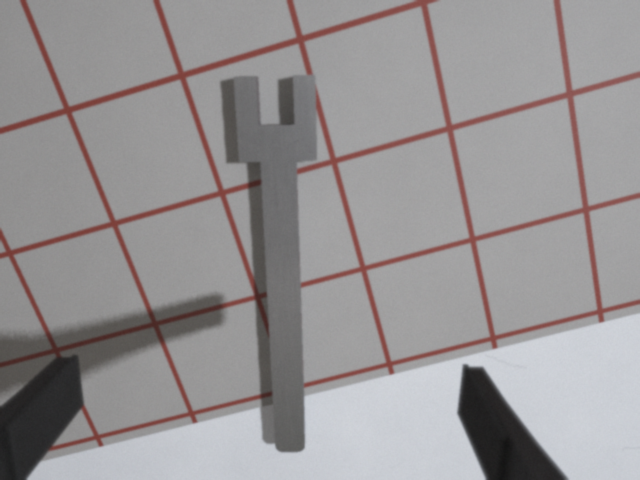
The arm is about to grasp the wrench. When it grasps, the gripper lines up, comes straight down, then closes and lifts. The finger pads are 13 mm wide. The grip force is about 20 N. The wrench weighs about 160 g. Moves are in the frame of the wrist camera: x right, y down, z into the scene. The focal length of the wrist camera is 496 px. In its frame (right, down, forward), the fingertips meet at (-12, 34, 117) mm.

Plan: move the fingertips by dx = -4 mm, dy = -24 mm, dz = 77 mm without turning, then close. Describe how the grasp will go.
The fingers miss it, and close on air.

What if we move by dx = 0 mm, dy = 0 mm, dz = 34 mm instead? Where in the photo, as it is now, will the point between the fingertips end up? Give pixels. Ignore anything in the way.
(282, 351)
